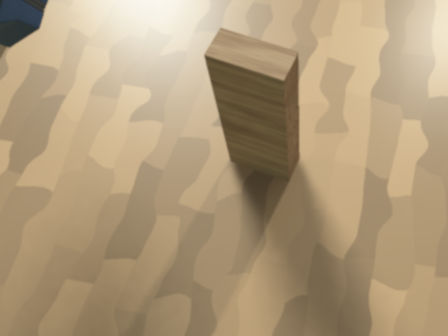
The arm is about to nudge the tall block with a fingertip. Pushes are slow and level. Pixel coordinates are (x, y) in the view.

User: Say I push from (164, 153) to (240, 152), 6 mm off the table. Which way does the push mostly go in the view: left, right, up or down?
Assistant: right

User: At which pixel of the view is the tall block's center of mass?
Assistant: (259, 114)

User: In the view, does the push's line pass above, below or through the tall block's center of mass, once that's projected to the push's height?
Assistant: Through it

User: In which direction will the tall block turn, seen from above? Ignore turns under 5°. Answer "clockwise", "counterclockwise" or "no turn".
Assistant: no turn
